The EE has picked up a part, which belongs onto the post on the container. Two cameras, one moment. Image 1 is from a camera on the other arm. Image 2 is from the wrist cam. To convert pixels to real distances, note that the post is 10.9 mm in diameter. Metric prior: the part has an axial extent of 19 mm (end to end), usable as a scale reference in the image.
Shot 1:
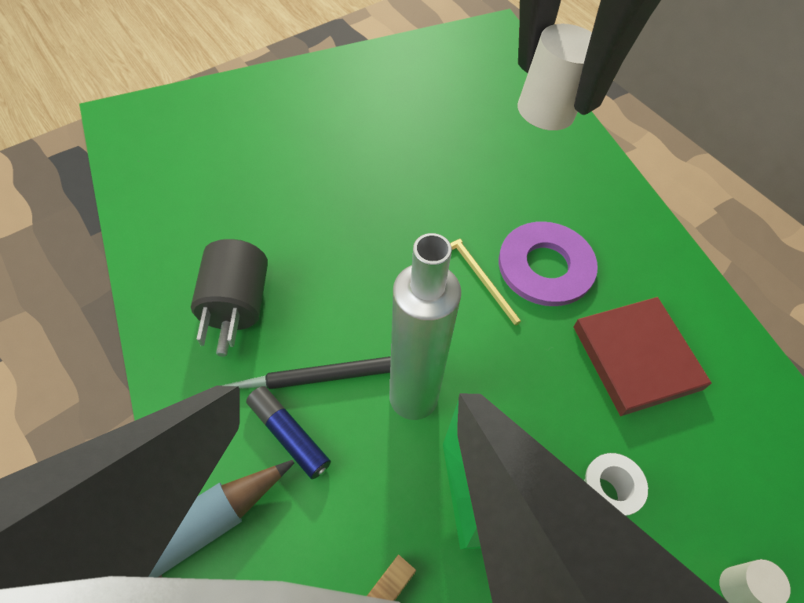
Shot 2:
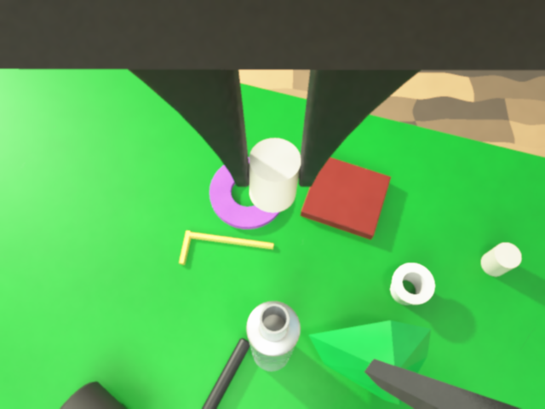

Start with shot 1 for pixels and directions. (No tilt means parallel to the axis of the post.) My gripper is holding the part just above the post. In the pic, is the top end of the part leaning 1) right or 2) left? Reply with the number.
1
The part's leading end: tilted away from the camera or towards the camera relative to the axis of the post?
Towards
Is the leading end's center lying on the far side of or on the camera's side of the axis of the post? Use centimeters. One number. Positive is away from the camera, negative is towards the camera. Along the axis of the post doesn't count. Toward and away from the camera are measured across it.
+2.84
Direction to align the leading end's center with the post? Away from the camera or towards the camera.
Towards
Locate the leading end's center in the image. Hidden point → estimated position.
(545, 111)
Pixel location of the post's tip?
(432, 248)
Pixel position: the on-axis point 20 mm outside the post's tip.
(438, 201)
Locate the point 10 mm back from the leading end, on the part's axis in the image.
(558, 78)
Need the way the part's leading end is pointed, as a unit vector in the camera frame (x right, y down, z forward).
[-0.12, 0.54, 0.83]
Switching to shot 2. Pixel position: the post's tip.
(274, 318)
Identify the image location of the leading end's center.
(272, 192)
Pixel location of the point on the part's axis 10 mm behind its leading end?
(273, 176)
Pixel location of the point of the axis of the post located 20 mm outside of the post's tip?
(275, 307)
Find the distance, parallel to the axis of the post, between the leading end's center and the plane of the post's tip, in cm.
2.98 cm
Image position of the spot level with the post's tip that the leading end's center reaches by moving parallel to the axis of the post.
(271, 224)
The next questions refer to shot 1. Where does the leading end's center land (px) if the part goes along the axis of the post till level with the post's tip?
(522, 189)
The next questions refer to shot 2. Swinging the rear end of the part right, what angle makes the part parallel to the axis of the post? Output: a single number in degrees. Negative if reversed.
-1.3
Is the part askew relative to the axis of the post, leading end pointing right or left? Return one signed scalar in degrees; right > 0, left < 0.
-1.3
